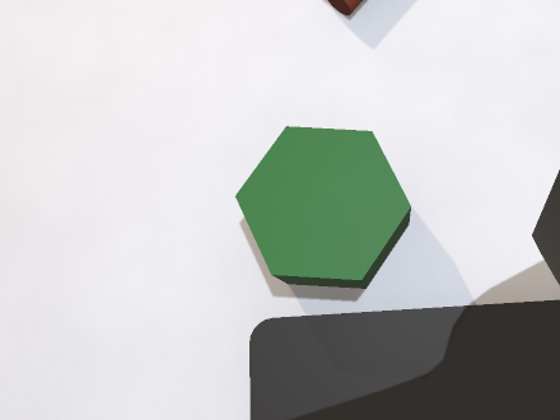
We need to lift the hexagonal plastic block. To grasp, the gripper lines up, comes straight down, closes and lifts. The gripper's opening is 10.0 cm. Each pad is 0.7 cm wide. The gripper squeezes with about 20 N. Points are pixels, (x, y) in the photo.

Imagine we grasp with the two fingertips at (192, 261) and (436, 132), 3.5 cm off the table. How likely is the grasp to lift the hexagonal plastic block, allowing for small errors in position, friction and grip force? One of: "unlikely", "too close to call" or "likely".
too close to call
